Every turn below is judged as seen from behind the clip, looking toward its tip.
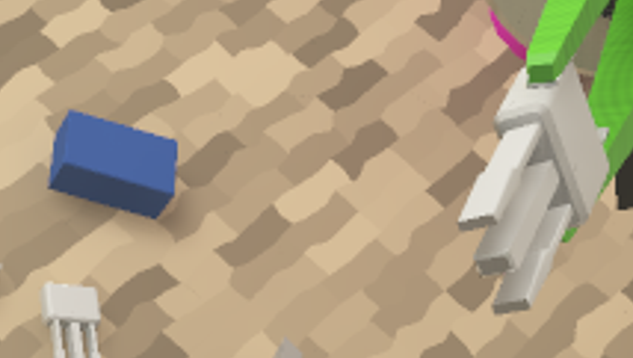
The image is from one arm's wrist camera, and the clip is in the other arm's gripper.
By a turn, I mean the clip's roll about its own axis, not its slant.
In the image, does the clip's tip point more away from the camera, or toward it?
Toward
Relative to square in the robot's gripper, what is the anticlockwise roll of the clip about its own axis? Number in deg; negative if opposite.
-13
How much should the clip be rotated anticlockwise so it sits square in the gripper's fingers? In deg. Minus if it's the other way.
13
